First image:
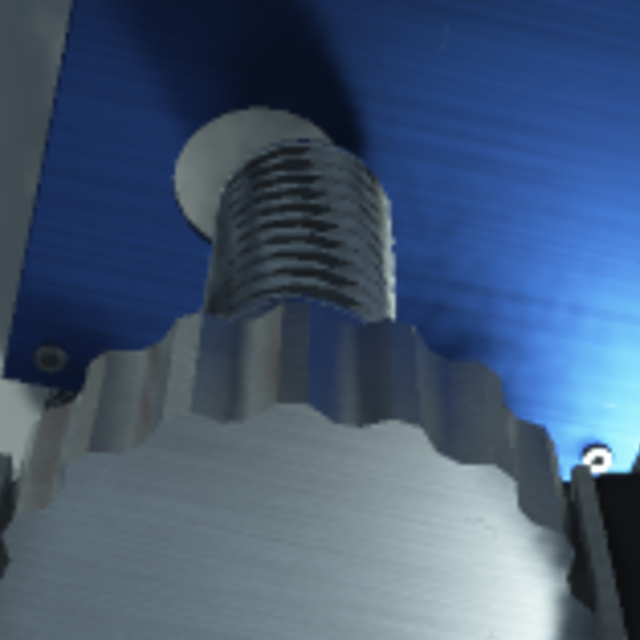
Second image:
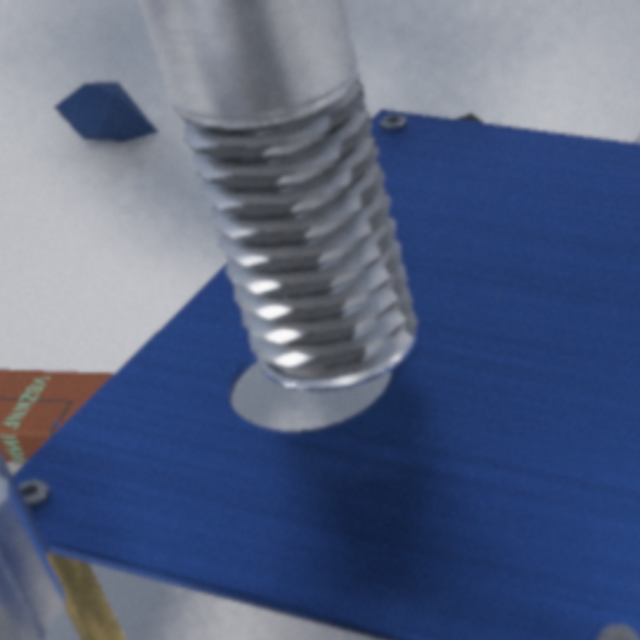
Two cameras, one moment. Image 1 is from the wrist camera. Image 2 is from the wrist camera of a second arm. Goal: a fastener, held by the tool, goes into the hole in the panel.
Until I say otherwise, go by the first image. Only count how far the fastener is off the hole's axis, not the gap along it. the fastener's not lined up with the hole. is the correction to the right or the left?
to the left
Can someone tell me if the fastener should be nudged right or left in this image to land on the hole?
It should be nudged left.
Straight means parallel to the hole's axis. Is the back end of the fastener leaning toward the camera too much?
Yes
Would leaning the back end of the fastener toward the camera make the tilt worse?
Yes
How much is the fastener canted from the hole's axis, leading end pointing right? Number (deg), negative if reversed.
2
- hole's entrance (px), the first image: (260,185)
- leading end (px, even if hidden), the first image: (303,212)
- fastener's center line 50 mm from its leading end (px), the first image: (292,493)
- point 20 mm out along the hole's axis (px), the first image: (260,280)
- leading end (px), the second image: (338,347)
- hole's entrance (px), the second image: (309,377)
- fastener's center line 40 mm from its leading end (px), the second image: (246,11)
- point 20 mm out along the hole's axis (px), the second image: (272,236)
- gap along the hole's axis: 5.2 mm
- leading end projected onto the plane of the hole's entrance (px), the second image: (346,381)
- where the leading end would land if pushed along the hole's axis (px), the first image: (302,189)
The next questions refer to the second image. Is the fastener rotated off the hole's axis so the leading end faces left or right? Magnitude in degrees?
right, 1°
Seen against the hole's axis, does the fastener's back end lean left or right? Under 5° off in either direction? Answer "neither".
neither
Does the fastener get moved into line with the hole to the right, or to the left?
left
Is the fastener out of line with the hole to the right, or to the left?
right
